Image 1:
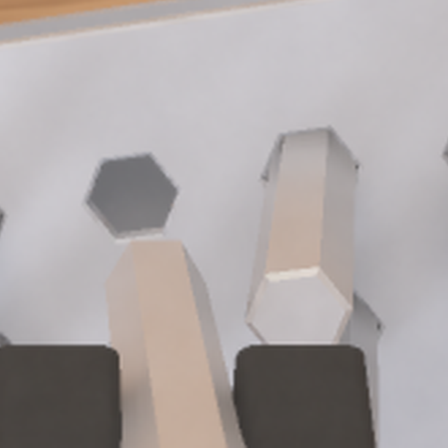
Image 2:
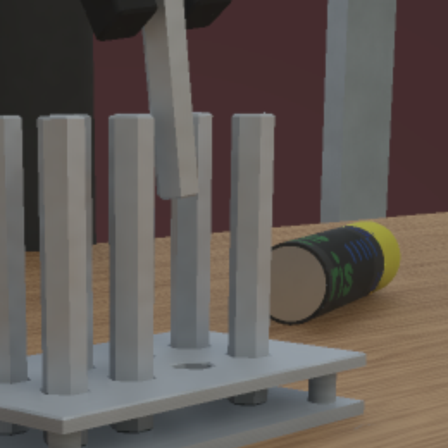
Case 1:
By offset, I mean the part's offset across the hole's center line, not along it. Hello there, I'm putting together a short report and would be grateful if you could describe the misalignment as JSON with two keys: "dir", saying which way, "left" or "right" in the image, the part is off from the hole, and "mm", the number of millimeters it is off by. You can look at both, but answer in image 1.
{"dir": "right", "mm": 4.2}

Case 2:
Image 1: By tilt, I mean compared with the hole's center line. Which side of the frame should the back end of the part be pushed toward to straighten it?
Left

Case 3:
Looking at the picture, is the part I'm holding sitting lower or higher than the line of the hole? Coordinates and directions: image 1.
higher

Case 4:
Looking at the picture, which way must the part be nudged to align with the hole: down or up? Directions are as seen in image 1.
Down

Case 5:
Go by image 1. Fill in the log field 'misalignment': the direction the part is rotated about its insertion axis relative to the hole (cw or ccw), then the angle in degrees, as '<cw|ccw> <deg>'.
cw 10
